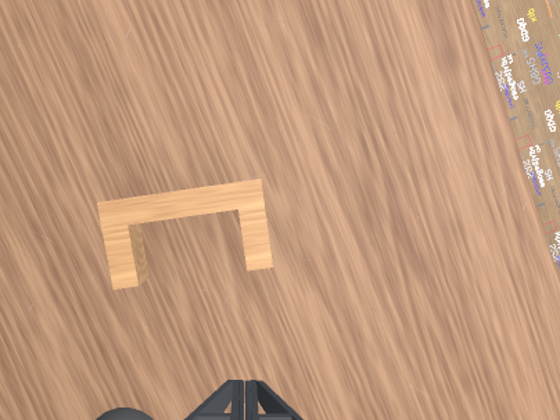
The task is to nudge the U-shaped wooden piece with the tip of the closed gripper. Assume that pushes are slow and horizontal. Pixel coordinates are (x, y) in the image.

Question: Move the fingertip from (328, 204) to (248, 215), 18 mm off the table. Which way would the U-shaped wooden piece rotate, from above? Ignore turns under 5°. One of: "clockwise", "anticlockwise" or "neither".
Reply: neither
